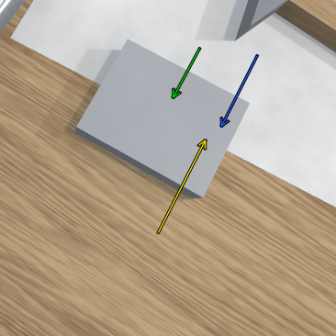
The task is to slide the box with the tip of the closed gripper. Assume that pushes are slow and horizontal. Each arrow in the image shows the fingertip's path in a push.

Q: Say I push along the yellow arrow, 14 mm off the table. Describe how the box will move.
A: It slides, and turns counterclockwise by about 30° (seen from above).
